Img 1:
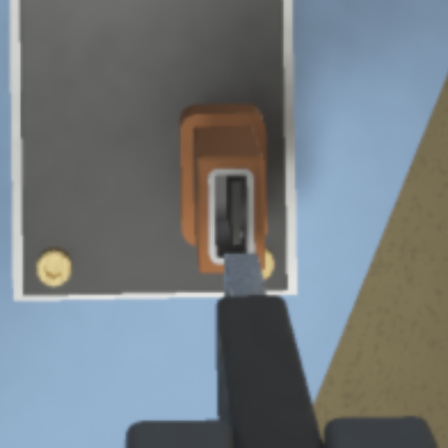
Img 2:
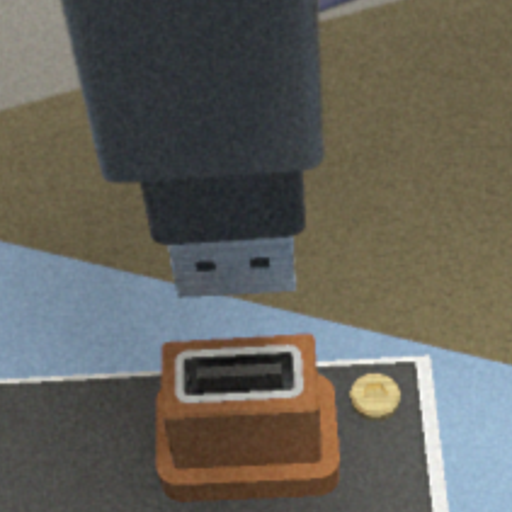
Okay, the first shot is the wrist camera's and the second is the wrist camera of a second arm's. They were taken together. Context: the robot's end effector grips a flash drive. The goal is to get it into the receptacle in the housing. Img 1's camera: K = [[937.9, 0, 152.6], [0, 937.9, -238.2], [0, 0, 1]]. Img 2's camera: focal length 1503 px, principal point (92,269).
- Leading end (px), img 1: (241,298)
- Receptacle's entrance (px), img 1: (231,216)
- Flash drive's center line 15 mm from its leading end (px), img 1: (254,371)
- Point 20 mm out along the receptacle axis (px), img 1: (246,287)
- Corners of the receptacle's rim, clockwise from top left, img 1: (214,174), (247,174), (248,257), (215,257)
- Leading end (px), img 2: (236,277)
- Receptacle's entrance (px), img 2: (238,373)
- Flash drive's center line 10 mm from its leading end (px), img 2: (228,220)
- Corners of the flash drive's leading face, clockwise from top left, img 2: (177,262), (294,255), (296,292), (177,299)
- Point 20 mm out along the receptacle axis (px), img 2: (225,275)
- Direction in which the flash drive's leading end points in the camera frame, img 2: [0.15, 0.55, 0.82]
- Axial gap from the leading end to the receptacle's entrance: 21 mm
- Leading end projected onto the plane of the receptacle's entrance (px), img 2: (248,378)
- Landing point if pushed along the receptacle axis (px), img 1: (226,223)
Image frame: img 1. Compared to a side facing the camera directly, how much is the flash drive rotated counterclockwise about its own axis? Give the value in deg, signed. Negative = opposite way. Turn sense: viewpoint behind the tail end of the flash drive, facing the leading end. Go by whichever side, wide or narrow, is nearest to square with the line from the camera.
-9
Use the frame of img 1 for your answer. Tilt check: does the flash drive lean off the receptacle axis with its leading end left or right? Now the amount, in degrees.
0°
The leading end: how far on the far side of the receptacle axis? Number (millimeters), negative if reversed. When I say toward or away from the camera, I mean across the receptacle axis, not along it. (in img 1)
1
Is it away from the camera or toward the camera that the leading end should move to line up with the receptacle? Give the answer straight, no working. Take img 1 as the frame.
Toward
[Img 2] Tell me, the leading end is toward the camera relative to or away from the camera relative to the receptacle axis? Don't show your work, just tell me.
Toward
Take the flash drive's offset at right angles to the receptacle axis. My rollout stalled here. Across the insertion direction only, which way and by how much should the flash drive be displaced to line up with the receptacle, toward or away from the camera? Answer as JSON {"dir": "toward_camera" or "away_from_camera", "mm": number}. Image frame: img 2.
{"dir": "away_from_camera", "mm": 1}
